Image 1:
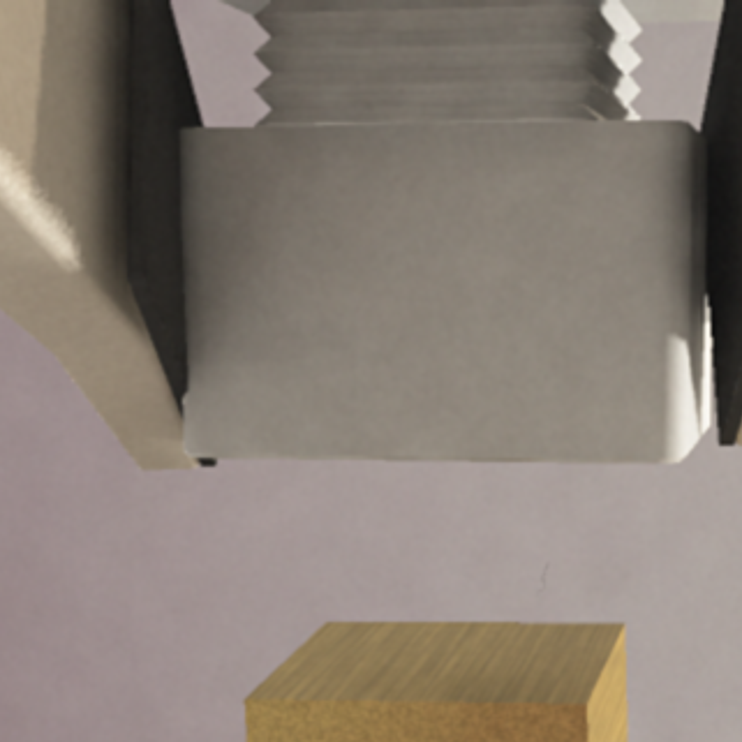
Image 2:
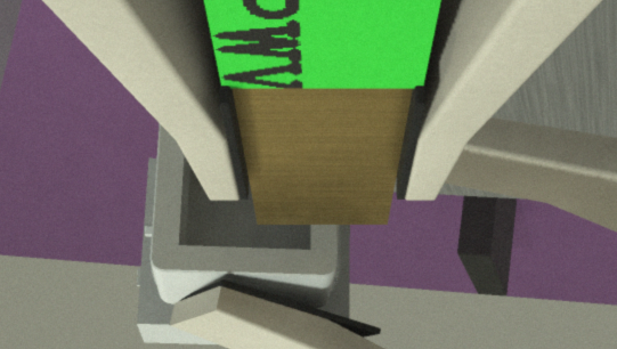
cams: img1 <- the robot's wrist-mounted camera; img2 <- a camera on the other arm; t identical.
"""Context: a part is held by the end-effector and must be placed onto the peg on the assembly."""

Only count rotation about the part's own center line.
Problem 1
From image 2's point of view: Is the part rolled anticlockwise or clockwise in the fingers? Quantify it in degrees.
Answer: 10 degrees anticlockwise

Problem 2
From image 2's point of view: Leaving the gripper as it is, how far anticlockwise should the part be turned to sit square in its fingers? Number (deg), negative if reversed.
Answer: -10

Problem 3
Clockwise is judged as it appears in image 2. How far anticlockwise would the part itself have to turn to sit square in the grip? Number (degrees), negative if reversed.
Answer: -10
